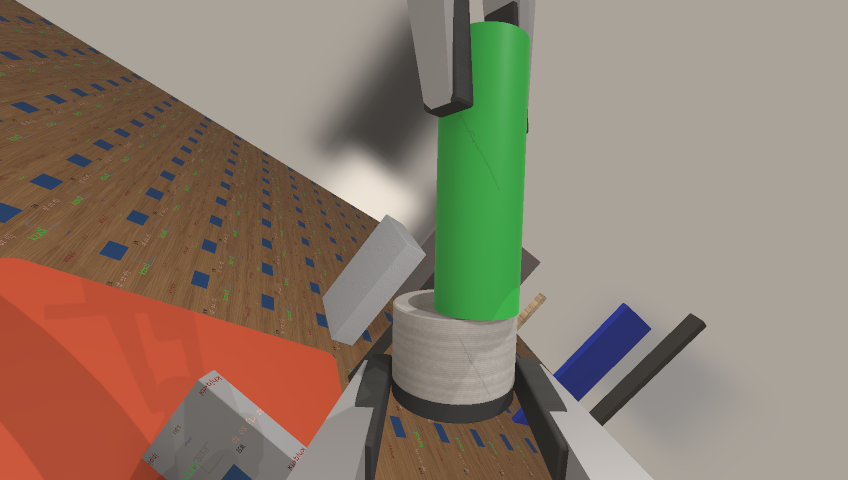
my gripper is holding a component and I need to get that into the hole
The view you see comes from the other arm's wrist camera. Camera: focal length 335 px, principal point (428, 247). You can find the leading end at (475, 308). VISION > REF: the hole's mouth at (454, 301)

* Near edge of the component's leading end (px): (476, 320)
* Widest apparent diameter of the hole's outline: 94 px
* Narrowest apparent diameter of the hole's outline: 23 px
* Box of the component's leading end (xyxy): [433, 298, 518, 320]
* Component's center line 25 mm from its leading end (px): (478, 212)
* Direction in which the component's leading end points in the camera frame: [-0.02, 1.00, 0.07]
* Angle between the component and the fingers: 5°

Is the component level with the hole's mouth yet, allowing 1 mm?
Yes
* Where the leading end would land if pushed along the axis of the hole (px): (475, 309)
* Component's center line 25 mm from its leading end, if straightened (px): (479, 212)

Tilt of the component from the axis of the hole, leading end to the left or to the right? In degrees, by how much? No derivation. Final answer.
0°

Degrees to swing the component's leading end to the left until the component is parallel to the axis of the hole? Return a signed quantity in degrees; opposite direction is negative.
0

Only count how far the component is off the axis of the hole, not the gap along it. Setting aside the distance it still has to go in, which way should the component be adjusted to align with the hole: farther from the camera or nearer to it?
Farther

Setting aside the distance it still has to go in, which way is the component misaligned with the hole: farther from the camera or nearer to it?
Nearer
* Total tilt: 1°
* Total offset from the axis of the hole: 9.1 mm
